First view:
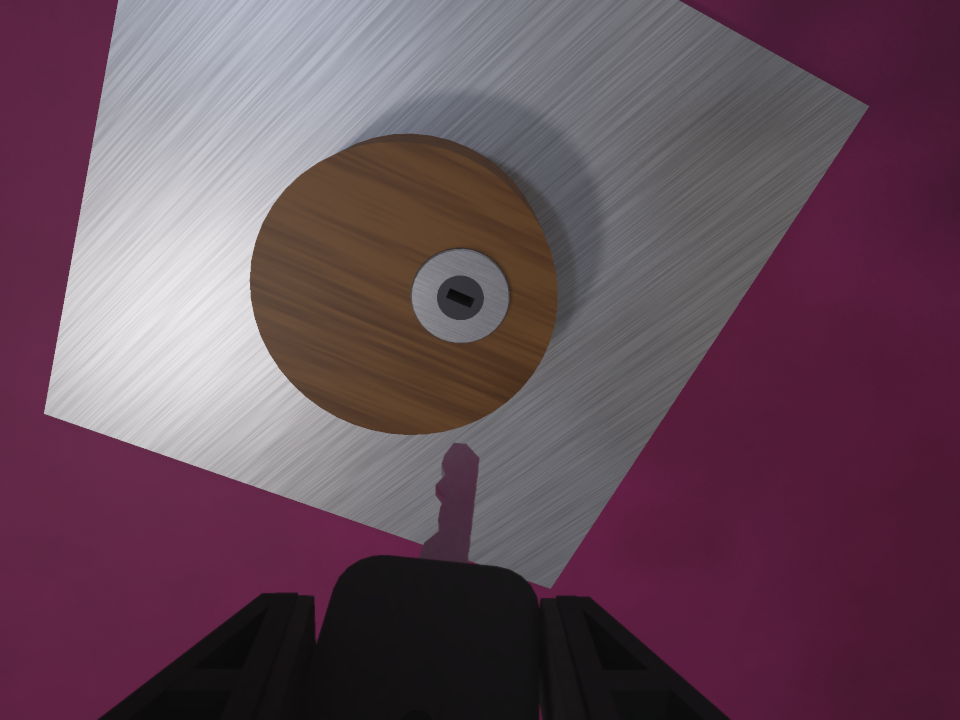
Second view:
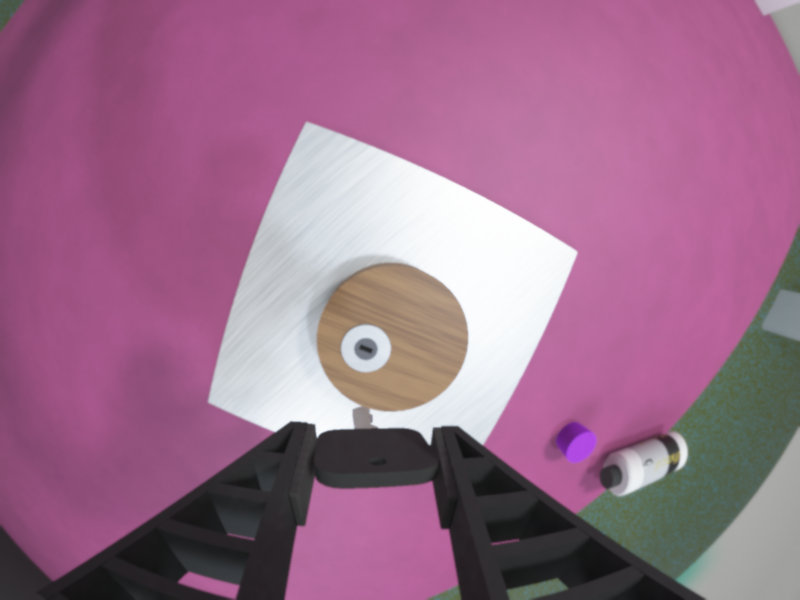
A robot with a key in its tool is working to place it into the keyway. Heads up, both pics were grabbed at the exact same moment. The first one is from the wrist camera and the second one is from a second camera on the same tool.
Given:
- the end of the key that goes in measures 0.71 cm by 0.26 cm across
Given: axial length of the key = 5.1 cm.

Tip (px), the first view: (459, 448)
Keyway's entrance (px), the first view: (460, 298)
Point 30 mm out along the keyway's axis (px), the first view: (457, 339)
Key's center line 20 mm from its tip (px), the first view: (444, 546)
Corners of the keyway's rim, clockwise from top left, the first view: (450, 288), (474, 298), (470, 308), (445, 297)
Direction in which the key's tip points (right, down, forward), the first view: [0.08, -0.59, 0.80]
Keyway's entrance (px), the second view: (365, 349)
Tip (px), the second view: (361, 410)
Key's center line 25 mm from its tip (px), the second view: (368, 436)
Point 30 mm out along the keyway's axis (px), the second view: (366, 369)
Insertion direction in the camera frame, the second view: [-0.10, -0.18, 0.98]
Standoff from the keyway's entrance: 73.3 mm
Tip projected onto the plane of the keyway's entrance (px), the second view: (362, 345)
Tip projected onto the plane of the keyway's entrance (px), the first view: (466, 305)

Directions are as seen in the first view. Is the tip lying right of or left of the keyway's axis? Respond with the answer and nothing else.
Right

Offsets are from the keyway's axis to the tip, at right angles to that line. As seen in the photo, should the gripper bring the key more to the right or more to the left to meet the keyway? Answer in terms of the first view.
It should bring it more to the left.

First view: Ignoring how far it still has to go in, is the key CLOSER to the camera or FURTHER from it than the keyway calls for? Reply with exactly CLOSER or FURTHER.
FURTHER

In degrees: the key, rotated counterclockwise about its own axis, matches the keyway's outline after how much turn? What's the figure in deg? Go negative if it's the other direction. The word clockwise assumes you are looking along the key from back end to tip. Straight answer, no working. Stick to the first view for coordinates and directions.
-21

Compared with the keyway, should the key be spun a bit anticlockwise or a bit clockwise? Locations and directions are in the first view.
clockwise

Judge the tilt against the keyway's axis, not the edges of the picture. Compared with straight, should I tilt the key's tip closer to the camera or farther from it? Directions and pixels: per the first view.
Farther from the camera.

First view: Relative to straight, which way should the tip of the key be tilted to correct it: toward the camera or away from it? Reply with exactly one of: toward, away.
away

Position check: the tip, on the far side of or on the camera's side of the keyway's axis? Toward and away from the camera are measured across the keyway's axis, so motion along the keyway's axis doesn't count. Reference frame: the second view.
Camera's side

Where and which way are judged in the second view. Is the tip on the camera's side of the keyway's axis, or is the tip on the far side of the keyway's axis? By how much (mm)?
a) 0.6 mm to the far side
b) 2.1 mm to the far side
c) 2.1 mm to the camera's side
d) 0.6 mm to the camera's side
c
